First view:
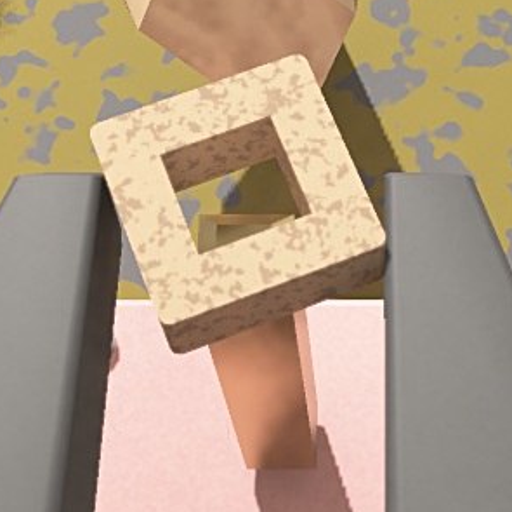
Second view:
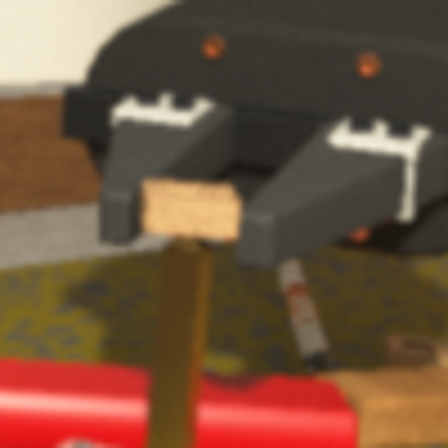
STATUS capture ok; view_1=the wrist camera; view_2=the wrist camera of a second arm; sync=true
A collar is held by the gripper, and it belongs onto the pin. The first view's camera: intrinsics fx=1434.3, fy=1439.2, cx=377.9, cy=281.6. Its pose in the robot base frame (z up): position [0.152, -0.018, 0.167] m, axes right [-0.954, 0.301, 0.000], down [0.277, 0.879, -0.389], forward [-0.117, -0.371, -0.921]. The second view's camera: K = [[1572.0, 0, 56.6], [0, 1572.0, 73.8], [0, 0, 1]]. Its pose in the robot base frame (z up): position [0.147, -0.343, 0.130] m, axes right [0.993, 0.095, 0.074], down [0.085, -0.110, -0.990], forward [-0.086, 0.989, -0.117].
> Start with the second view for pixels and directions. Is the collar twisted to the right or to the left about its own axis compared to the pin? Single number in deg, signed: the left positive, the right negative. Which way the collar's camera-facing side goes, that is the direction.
-22
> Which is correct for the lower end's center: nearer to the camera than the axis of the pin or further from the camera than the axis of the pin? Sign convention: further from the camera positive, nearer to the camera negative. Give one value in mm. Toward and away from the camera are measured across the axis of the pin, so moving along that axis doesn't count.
-1.2
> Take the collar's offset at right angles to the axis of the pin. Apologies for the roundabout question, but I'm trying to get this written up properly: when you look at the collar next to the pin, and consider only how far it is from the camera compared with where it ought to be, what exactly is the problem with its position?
It's too close to the camera
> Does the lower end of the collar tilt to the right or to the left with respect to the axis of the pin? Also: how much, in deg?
0 degrees
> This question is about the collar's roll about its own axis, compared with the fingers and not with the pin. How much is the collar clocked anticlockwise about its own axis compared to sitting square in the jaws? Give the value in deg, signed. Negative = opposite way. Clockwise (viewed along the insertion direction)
22
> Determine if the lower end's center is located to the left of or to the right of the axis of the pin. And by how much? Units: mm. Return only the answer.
0.5 mm left
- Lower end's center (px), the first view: (243, 222)
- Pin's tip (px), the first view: (243, 249)
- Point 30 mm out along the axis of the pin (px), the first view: (196, 27)
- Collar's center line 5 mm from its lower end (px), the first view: (236, 192)
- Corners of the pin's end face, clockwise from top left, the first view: (216, 224), (271, 224), (269, 274), (214, 274)
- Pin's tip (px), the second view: (189, 235)
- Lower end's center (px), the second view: (187, 226)
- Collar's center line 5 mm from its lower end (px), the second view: (189, 199)
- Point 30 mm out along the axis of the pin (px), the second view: (203, 71)
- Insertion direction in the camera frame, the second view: [-0.07, 0.99, 0.12]
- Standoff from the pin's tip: 2.0 mm
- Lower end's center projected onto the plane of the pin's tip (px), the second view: (186, 237)
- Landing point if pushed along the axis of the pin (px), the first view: (245, 233)
